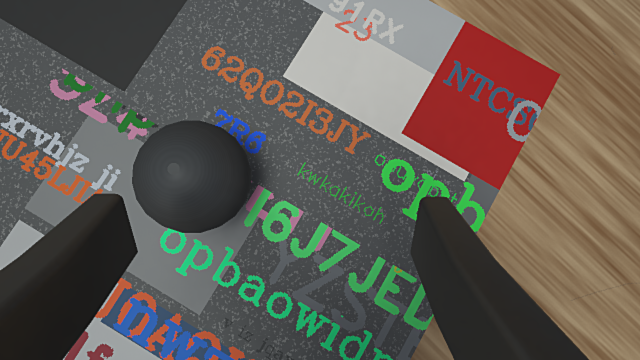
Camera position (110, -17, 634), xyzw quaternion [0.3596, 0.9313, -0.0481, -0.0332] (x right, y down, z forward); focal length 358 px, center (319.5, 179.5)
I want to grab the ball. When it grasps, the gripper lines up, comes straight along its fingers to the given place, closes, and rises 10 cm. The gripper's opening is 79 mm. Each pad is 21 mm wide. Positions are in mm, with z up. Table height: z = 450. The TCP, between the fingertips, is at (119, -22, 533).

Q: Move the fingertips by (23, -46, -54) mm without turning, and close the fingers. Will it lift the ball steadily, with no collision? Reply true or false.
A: true
